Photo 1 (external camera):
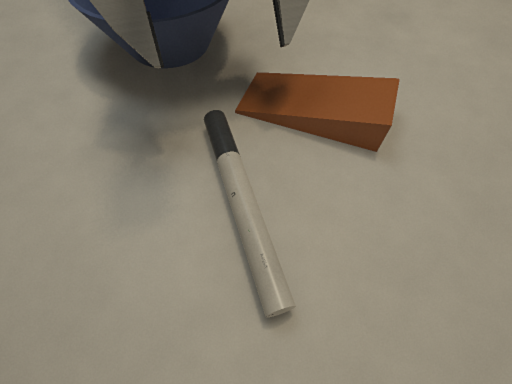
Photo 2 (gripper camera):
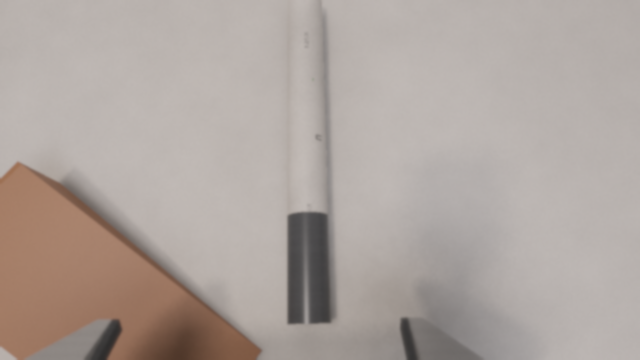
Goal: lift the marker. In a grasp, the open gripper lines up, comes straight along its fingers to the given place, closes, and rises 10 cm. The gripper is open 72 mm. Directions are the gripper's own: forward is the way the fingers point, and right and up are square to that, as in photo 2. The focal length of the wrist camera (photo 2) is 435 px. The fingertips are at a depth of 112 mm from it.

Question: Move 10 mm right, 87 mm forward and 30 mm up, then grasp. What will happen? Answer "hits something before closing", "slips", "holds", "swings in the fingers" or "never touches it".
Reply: slips
